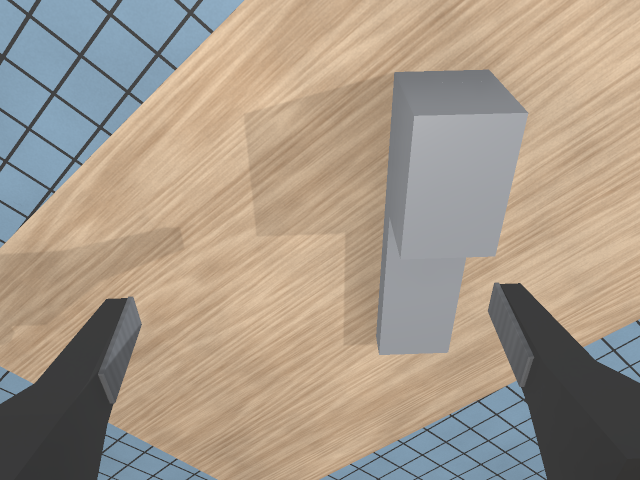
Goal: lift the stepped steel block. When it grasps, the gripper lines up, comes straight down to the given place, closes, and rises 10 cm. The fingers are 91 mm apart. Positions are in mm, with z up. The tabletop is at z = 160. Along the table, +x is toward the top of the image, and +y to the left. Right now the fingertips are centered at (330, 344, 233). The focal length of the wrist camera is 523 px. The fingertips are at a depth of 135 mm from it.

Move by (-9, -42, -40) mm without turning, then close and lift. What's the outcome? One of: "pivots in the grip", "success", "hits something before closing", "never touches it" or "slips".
success

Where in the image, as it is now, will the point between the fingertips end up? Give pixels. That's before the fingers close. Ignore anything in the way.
(439, 238)
